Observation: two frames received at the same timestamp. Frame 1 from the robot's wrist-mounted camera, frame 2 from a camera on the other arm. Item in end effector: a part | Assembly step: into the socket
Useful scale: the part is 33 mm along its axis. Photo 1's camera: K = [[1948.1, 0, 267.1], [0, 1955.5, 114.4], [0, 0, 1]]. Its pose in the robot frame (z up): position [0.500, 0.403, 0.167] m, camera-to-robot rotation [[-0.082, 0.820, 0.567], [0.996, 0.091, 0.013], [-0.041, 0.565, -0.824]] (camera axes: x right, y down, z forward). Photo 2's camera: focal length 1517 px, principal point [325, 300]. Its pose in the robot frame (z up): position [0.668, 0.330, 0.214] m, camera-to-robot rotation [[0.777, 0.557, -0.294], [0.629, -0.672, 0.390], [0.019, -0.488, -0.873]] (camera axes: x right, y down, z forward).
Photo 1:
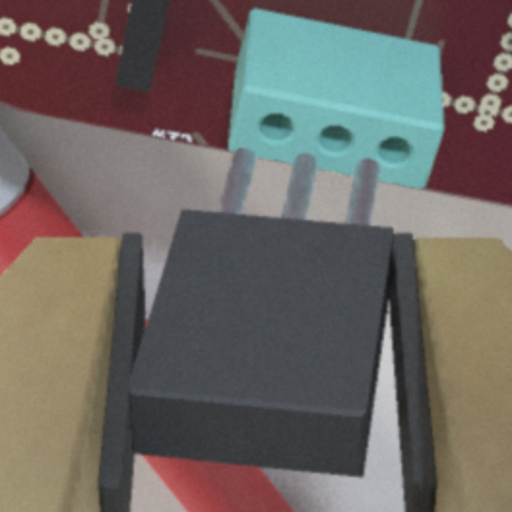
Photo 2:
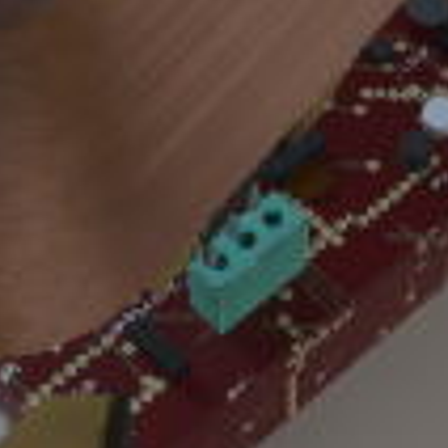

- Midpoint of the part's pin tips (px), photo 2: [232, 232]
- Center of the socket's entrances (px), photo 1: [335, 140]
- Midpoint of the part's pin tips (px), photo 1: [306, 163]

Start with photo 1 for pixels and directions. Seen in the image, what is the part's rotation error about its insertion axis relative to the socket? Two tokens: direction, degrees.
anticlockwise 11.9

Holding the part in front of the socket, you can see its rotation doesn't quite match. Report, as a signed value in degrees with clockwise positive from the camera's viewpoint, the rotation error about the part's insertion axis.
-11.9 degrees
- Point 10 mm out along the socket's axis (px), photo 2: [245, 199]
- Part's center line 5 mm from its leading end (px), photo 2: [228, 215]
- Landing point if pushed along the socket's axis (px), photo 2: [233, 248]
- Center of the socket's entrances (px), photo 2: [247, 239]

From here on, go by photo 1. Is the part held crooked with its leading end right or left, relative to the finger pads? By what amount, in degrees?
8.2 degrees right
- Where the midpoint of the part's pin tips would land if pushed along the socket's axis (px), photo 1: [307, 133]

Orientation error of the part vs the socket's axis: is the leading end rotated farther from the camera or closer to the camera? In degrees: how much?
0.8 degrees farther

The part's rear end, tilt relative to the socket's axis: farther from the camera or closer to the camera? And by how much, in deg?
0.8 degrees closer

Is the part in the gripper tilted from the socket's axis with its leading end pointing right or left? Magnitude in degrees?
5.8 degrees right

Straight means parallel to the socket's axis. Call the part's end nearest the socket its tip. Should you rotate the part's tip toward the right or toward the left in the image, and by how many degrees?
Toward the left, 5.8°
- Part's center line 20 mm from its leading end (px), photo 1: [271, 318]

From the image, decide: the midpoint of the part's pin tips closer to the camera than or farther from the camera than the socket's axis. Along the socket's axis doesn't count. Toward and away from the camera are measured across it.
Closer

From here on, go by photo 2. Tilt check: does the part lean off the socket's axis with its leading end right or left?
Right

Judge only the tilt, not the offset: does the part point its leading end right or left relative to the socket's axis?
Right

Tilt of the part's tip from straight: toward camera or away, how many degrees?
Away, 4.0°
